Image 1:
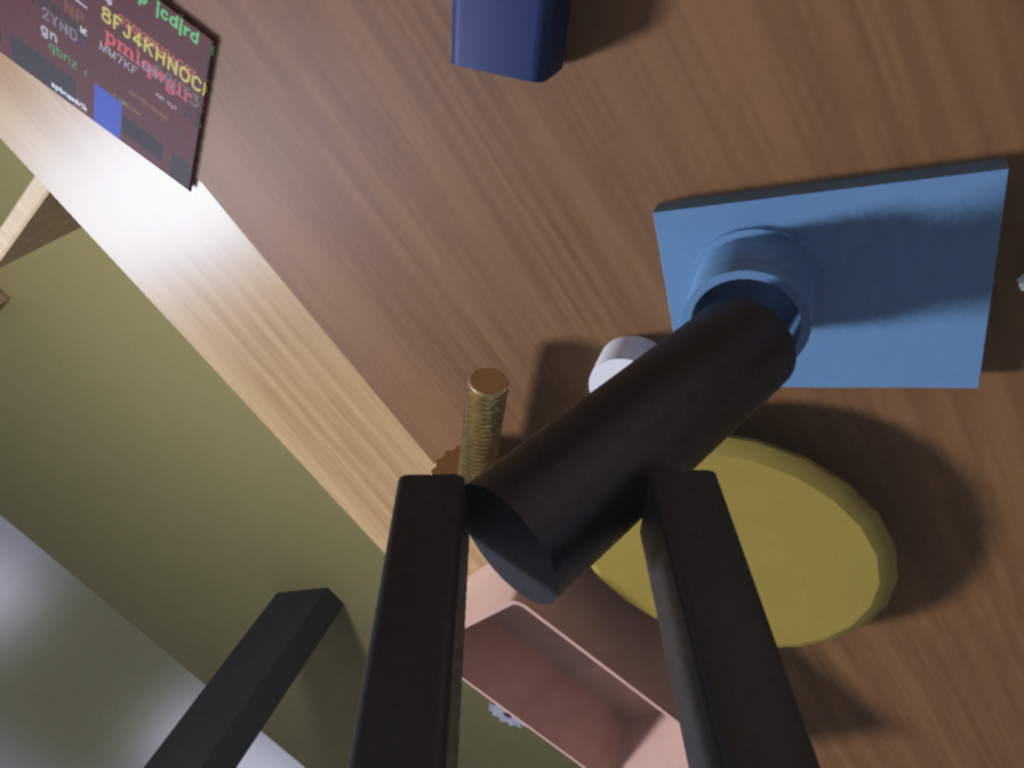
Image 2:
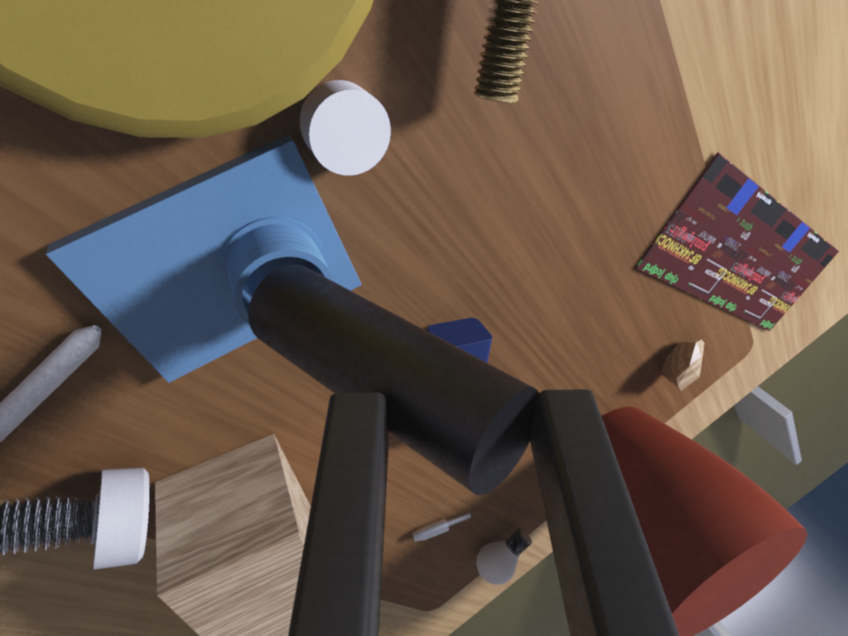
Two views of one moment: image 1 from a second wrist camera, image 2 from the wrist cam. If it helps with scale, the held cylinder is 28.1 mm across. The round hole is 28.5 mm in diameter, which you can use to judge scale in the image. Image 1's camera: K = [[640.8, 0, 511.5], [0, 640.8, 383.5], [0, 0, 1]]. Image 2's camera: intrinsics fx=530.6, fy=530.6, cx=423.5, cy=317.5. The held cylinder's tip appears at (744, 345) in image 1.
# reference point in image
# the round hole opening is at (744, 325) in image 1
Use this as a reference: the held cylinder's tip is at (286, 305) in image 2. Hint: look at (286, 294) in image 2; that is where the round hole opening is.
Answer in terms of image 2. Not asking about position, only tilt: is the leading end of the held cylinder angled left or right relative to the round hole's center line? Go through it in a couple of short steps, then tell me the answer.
Leading end at (286, 305)
50 mm back along its center line: (394, 371)
If it were straight, that would be at (325, 408)
The difference has a component of 78.0 px right
At about 3.82 px/mm, that's 78.0 / 3.82 = 20.4 mm
Its rear end leans asin(20.4 / 50) = 24° that way, so its leading end points left
Final answer: Left

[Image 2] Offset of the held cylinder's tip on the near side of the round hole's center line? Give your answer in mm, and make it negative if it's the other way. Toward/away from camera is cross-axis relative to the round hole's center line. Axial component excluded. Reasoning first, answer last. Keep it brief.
Image 2: leading end at (286, 305), round hole at (286, 294)
Image 1: leading end at (744, 345), round hole at (744, 325)
Let g be the gap along the axis, d the offset away from image 2's camera, and s the offset to the right in image 2
s ≈ -1.1 mm
In image 2 it looks 3.5 mm out along the axis: 0.54 g + 0.84 d = 3.5
In image 1 it looks 5.1 mm out along the axis: 0.54 g - 0.84 d + 0.08 s = 5.1
Solving: g = 8.0 mm, d = -1.0 mm
Final answer: 1.0

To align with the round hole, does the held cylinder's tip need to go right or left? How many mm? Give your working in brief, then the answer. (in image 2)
Leading end at (286, 305), round hole at (286, 294)
Gap along the axis ≈ 8.1 mm
Pushed straight in, it lands at (282, 292)
Its miss has a component of 3.3 px left
Scale that way ≈ 3.03 px/mm
Offset = 3.3 / 3.03 = 1.1 mm
Final answer: 1.1 mm right
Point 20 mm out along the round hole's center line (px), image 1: (734, 367)
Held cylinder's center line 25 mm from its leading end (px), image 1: (690, 390)
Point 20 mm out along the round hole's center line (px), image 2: (298, 327)
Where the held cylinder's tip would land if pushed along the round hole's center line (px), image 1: (748, 328)
